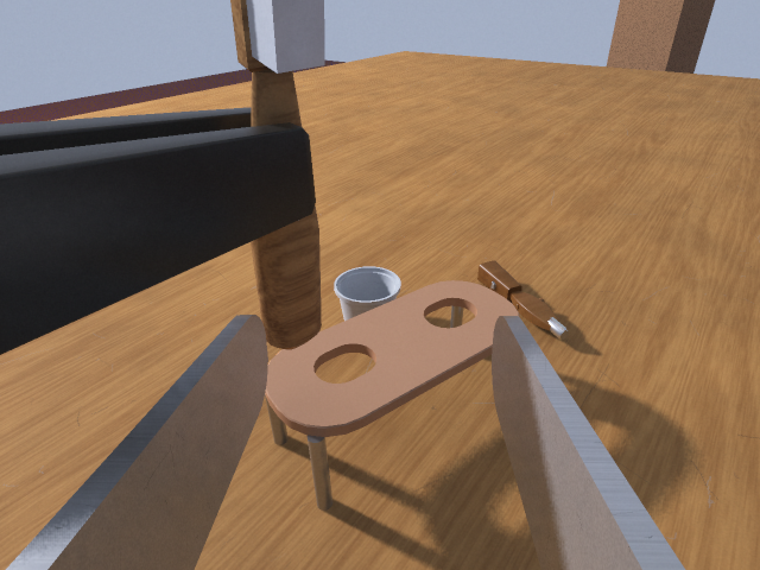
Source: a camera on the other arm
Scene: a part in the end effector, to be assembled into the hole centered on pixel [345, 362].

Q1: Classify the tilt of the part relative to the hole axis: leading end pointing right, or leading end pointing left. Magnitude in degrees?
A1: 3° left
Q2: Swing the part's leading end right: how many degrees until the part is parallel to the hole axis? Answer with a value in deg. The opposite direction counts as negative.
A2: 3
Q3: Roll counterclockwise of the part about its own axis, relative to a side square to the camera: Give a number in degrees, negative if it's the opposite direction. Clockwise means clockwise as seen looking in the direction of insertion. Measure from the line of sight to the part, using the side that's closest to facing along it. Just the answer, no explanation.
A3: 26
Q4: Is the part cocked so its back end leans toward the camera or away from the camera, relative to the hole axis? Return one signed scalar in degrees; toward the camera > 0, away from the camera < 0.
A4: 11
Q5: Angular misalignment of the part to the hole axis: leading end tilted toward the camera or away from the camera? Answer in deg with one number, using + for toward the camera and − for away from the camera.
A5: -11
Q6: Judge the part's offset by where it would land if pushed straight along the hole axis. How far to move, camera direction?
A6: 7.6 mm away from the camera.
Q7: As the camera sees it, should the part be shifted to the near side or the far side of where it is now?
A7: the far side
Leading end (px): (293, 337)
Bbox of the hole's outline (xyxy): [313, 343, 376, 383]
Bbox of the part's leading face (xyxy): [276, 326, 310, 349]
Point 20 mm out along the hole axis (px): (341, 312)
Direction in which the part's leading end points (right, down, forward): [-0.07, 0.74, 0.67]
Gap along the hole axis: 18.4 mm
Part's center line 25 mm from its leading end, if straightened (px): (282, 261)
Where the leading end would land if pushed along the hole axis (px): (300, 385)
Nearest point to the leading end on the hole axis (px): (341, 316)
